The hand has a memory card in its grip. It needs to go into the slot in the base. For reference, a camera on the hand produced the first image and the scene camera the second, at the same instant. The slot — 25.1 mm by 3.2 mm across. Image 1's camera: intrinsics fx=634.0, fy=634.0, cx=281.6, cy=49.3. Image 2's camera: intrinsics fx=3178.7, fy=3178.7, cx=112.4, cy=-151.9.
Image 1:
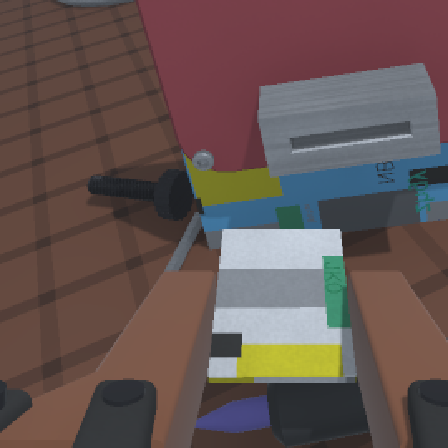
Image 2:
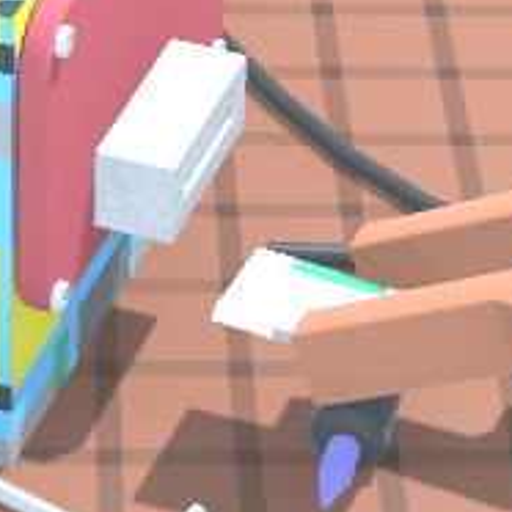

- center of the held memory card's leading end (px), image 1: [281, 231]
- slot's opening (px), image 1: [350, 137]
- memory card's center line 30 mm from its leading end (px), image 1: [282, 368]
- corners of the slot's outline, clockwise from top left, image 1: [290, 139], [409, 122], [411, 135], [292, 151]
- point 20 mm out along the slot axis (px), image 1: [361, 199]
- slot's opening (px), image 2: [210, 147]
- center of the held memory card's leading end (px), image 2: [235, 282]
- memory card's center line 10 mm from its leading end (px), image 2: [292, 300]
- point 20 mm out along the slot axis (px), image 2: [322, 174]
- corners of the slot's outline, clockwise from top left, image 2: [234, 101], [233, 116], [184, 195], [185, 180]
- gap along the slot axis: 11 mm
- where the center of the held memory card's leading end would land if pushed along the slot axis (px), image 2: [173, 267]
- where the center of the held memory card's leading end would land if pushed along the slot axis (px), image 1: [281, 197]
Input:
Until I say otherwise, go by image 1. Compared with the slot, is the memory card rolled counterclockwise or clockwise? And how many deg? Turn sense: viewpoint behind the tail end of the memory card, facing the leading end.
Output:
clockwise, 10°
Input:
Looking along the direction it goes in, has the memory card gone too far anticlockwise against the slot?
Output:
No
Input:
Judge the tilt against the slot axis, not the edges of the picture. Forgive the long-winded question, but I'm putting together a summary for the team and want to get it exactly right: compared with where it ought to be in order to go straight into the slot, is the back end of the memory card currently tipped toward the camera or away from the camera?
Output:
Away
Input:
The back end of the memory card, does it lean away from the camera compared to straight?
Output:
Yes
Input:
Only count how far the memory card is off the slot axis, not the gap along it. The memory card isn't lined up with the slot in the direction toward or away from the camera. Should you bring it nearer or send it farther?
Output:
Nearer
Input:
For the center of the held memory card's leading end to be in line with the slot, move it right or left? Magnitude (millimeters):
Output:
right, 16 mm
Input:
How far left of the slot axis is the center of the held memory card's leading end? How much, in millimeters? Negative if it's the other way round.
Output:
16
